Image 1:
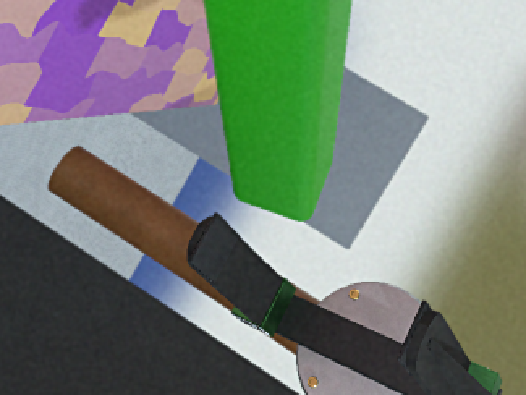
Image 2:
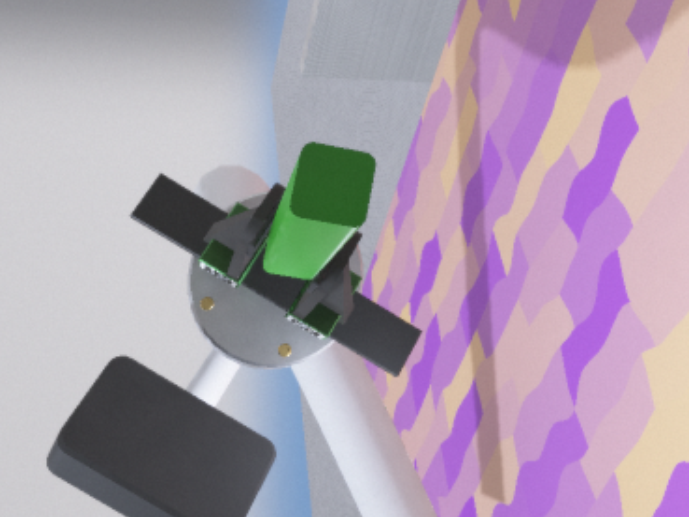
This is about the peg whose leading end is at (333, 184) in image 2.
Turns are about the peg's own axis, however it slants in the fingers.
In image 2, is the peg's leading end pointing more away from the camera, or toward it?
toward
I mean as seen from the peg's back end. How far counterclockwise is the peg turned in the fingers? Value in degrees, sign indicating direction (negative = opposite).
-21
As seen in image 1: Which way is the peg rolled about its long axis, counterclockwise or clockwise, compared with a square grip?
clockwise
